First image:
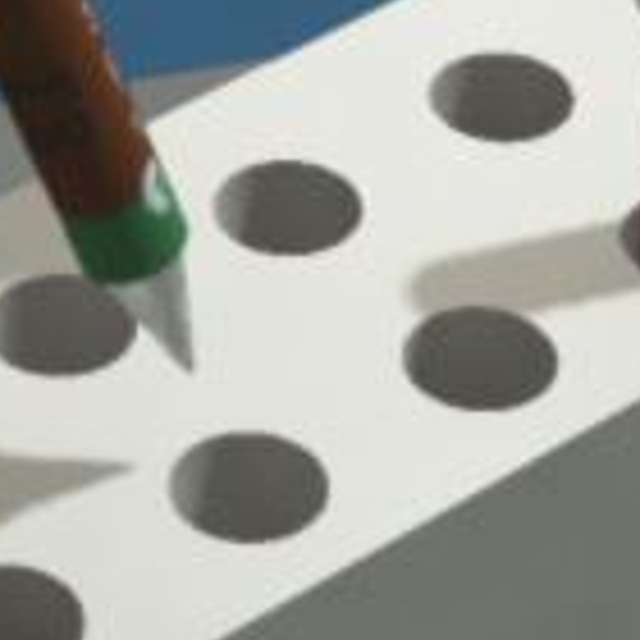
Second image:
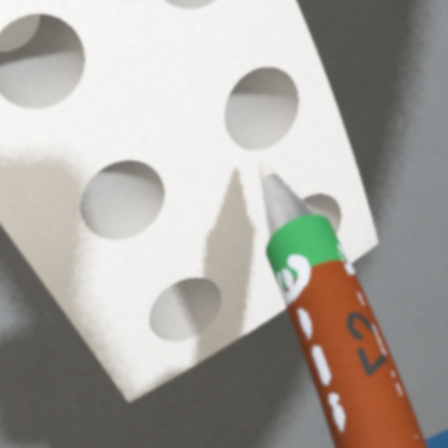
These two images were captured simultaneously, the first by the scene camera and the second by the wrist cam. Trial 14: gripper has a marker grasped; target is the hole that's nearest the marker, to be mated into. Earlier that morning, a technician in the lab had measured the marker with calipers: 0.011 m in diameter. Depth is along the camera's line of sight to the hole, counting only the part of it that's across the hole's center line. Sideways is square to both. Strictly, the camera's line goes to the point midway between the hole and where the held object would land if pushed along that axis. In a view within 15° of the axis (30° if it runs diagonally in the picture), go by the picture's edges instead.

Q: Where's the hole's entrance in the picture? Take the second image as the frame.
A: [262, 109]
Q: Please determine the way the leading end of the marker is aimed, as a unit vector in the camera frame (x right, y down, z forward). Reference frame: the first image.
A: [0.35, 0.77, 0.54]
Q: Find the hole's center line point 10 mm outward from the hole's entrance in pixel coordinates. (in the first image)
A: [249, 410]
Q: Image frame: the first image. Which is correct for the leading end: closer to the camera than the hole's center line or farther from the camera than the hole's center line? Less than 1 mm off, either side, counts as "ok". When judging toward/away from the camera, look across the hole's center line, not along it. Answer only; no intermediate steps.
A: farther
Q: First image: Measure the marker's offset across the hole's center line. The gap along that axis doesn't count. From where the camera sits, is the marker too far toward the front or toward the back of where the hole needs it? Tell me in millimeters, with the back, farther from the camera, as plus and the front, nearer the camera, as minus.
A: +4.6 mm
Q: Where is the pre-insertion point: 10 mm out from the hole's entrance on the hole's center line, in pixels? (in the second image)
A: [290, 130]
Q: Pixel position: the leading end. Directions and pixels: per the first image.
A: [190, 369]
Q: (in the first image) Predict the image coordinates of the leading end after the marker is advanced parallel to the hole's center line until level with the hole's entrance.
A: [189, 452]
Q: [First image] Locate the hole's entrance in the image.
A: [248, 486]
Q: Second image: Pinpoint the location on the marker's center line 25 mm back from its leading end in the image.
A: [318, 285]
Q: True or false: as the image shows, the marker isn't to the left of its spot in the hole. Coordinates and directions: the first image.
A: False
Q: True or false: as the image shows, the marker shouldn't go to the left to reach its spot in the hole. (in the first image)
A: True
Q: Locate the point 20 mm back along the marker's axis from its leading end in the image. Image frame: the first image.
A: [122, 219]
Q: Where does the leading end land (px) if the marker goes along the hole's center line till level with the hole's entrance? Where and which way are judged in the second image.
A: [233, 137]
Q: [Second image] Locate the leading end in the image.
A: [261, 162]
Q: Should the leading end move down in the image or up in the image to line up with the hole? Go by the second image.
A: up
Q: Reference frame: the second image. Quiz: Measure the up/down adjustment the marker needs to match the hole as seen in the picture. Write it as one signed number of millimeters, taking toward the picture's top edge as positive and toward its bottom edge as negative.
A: +7.2 mm
